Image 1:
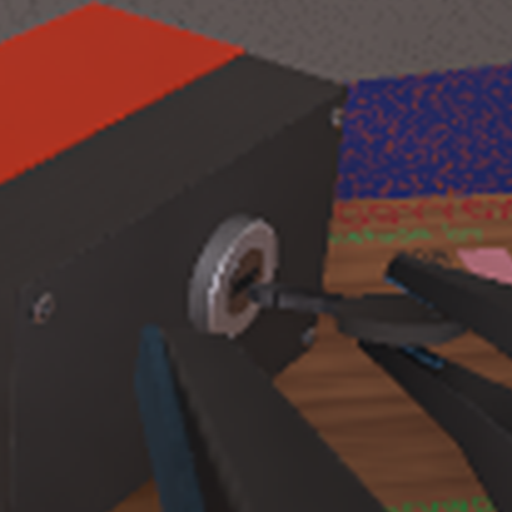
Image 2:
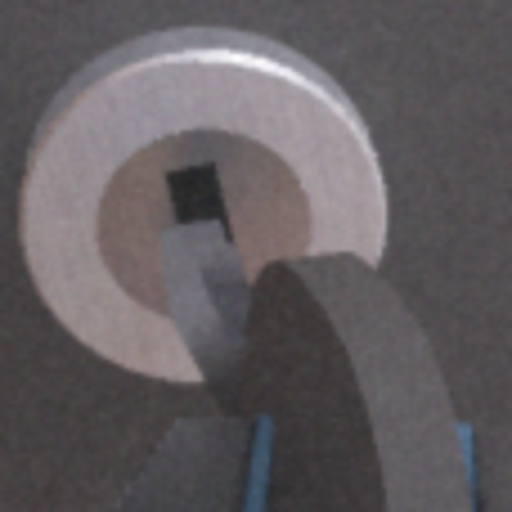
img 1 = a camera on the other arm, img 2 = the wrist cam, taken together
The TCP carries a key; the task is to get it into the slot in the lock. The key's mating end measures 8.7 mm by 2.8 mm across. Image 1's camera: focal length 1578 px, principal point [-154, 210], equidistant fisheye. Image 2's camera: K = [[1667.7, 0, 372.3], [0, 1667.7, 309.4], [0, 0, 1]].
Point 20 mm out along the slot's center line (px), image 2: [217, 377]
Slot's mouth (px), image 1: [244, 282]
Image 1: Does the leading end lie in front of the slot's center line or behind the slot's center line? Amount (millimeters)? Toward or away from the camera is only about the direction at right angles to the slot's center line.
1.2 mm behind
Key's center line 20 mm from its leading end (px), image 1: [336, 306]
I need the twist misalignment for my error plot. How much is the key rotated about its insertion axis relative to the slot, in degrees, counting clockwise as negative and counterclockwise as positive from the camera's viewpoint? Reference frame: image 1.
-13°
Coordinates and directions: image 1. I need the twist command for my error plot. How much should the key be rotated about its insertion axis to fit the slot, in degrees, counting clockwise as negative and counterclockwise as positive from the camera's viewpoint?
13°
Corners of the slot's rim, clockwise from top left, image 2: [164, 172], [214, 161], [244, 282], [196, 293]
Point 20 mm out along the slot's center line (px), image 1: [329, 317]
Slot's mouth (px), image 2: [205, 228]
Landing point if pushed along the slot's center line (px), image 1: [245, 288]
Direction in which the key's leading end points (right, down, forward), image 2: [-0.33, -0.41, 0.85]
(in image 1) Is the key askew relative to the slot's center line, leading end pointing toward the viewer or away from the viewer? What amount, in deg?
7° away
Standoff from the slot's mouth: 1.4 mm
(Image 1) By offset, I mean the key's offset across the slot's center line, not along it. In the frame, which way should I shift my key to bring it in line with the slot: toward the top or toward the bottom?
top
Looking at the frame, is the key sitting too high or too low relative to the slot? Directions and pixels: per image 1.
Too low
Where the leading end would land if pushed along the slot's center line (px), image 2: [181, 238]
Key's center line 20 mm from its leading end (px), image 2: [264, 378]
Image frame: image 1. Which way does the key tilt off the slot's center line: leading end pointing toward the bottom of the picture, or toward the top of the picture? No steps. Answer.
Down
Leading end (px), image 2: [181, 247]
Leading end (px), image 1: [250, 291]
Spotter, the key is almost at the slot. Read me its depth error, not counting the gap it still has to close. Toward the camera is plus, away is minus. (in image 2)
-0.6 mm
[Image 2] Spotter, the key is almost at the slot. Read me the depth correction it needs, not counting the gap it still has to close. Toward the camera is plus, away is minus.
+0.6 mm
